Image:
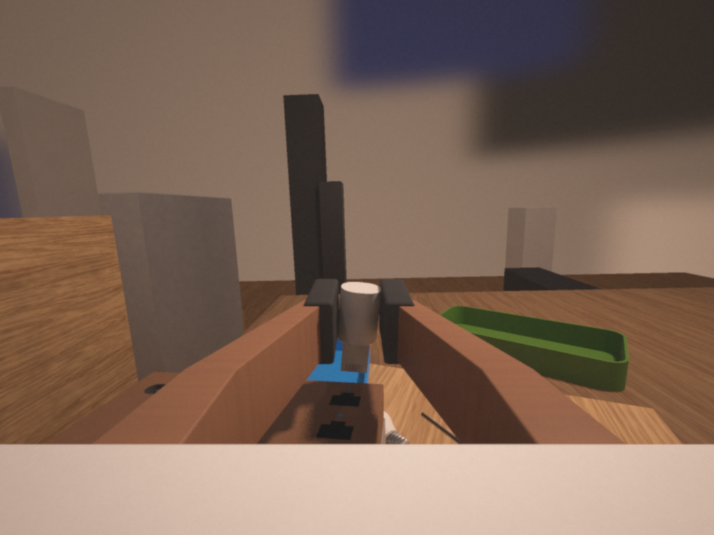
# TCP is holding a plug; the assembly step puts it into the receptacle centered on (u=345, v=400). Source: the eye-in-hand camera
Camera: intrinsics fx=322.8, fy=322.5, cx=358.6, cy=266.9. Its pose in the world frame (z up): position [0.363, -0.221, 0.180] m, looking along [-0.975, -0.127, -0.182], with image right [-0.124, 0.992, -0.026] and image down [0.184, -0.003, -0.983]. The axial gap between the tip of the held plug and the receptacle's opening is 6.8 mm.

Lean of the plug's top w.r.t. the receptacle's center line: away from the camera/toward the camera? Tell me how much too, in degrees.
toward, 4.4°
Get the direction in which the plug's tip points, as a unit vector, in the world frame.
[-0.06, -0.12, -0.99]
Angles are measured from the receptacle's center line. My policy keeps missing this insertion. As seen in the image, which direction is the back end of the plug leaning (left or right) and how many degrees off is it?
Right, 6.4 degrees
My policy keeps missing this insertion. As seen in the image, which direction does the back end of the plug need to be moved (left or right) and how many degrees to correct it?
Left, 6.4 degrees
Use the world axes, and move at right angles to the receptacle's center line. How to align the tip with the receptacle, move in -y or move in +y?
-y
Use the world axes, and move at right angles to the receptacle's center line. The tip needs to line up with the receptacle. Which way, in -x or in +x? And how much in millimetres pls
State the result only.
+x, 14.4 mm
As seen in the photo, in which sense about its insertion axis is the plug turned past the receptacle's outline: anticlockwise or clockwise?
anticlockwise
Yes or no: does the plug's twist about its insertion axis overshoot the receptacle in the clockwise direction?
No
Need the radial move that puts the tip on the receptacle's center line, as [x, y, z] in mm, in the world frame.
[14.4, -1.7, 0.0]
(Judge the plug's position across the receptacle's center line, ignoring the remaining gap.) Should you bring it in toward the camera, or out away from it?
In toward the camera
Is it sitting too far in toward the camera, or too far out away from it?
Too far out away from it
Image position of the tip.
(353, 368)
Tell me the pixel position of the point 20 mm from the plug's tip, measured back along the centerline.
(357, 327)
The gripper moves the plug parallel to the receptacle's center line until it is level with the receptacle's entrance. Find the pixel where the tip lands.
(354, 382)
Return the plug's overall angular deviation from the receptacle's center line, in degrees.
7.8°
